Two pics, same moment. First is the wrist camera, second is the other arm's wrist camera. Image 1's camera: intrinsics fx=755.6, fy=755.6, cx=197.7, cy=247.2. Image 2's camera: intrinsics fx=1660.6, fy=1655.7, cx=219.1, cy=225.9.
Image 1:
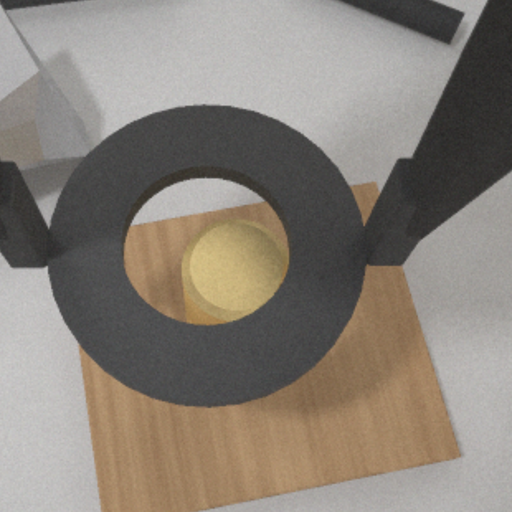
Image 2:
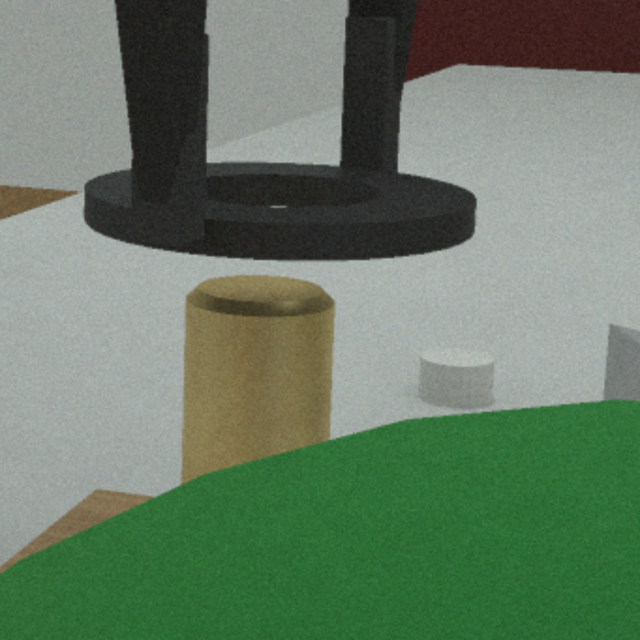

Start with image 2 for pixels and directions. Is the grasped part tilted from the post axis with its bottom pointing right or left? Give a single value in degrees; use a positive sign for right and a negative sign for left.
0.0

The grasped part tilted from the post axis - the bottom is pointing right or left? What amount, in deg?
0.0 degrees

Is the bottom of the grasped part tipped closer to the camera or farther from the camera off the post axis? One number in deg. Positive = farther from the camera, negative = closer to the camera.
0.0

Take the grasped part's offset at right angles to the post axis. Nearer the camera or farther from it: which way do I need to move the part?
Nearer the camera.

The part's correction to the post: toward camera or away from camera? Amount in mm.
Toward camera, 6 mm.
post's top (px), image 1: [236, 265]
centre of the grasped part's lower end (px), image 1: [206, 252]
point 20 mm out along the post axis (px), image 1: [239, 232]
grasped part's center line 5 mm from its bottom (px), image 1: [206, 243]
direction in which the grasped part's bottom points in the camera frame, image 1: [0.01, 0.36, 0.93]
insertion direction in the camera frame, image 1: [0.01, 0.36, 0.93]
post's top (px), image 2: [260, 288]
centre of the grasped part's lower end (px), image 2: [278, 223]
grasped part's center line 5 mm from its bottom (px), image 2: [279, 194]
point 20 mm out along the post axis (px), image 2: [264, 170]
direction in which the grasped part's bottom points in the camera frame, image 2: [-0.03, 0.98, 0.18]
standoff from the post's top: 10 mm
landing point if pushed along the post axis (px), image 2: [276, 280]
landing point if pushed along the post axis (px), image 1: [206, 268]
